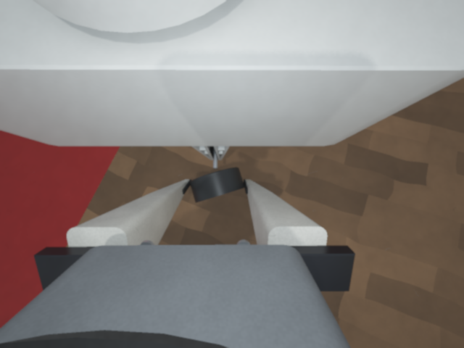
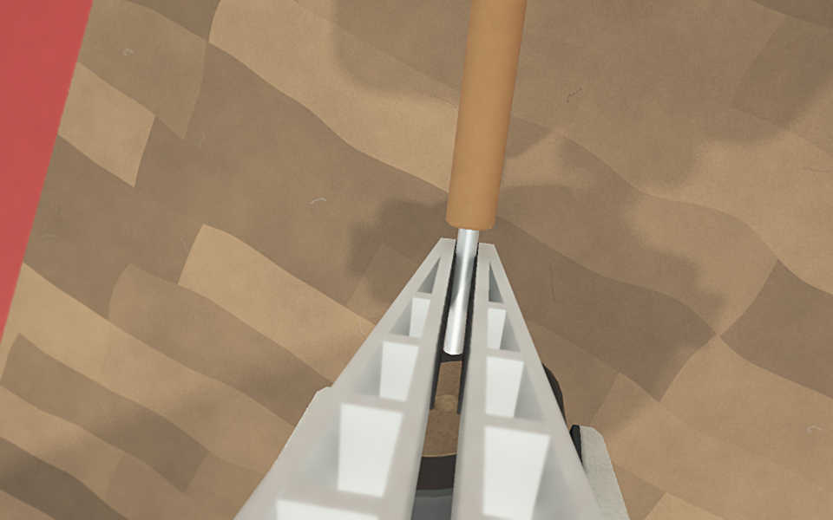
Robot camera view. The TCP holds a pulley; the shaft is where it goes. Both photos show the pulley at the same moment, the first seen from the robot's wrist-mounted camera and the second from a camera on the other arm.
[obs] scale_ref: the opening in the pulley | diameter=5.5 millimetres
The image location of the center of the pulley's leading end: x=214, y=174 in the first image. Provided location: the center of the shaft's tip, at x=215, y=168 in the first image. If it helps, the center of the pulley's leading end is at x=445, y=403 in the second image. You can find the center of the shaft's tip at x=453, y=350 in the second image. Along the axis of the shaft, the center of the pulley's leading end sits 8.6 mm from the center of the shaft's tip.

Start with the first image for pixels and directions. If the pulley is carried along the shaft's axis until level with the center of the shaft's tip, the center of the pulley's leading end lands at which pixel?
x=214, y=166

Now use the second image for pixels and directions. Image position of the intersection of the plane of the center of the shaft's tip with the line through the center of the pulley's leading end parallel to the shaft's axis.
x=450, y=367

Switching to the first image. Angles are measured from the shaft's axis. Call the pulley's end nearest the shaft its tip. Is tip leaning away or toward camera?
toward

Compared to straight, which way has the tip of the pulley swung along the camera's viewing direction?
Toward the camera

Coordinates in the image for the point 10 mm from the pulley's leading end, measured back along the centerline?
x=217, y=185

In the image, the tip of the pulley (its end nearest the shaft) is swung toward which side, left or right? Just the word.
left

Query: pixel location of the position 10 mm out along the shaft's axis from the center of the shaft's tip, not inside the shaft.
x=215, y=178

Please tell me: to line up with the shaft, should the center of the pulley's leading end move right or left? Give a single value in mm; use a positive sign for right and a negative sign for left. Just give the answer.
+1

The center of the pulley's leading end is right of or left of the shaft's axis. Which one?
Left

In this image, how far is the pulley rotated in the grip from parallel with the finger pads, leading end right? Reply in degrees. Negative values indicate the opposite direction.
-17

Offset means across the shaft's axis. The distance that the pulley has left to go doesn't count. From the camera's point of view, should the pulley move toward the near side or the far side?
Toward the far side.

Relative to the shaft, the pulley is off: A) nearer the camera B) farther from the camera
A

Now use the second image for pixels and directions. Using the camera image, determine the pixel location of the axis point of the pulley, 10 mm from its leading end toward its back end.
x=454, y=439

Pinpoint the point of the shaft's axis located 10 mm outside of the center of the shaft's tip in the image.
x=447, y=389
